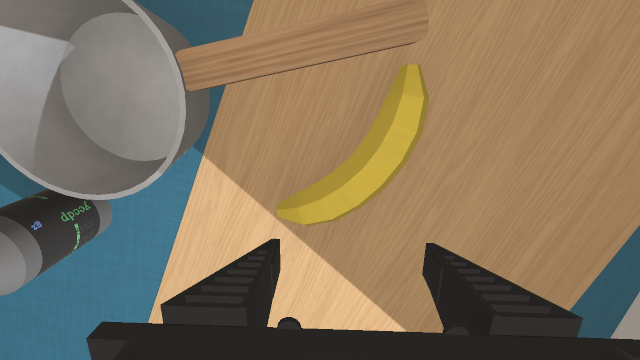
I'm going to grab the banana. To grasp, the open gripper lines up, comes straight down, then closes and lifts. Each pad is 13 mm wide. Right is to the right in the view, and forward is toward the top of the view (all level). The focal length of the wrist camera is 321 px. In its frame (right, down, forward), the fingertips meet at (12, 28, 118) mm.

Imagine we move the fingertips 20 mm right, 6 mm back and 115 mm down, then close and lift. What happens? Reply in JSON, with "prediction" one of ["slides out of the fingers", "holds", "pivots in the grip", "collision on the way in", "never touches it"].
{"prediction": "collision on the way in"}

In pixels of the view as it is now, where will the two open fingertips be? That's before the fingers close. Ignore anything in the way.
(331, 178) and (405, 180)

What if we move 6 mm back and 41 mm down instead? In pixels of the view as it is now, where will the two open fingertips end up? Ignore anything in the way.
(292, 223) and (399, 226)

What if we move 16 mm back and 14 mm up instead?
(276, 316) and (430, 321)

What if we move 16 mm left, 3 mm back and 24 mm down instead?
(253, 232) and (372, 235)

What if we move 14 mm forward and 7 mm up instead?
(275, 228) and (434, 232)

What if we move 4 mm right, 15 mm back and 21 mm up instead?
(283, 329) and (449, 334)

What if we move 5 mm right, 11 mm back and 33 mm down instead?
(301, 237) and (412, 241)

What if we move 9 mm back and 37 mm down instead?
(291, 230) and (400, 233)

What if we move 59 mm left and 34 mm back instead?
(138, 325) and (268, 329)
